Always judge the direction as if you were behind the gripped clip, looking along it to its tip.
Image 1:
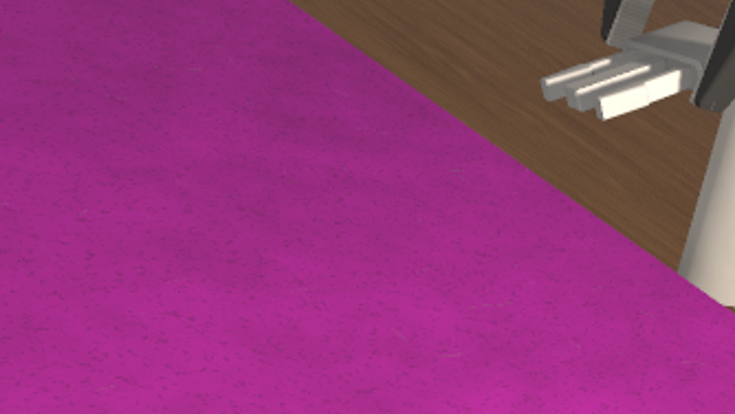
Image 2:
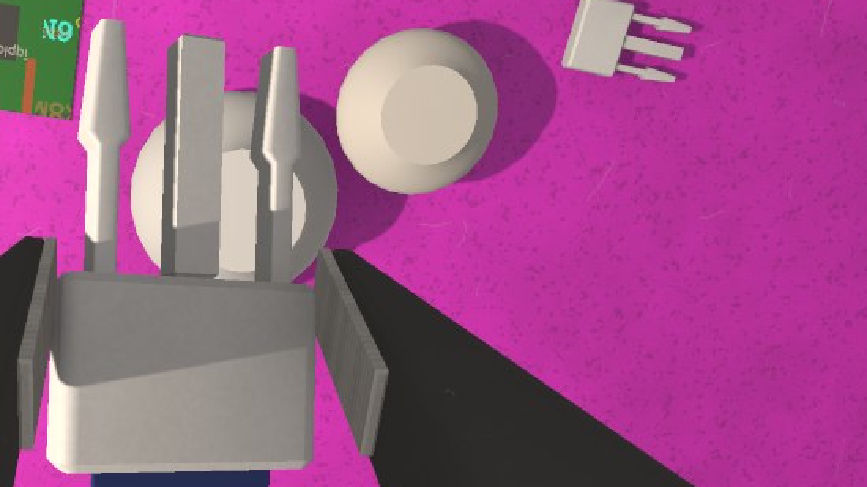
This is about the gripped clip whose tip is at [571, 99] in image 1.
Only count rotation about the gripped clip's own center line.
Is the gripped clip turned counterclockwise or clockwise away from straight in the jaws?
Clockwise
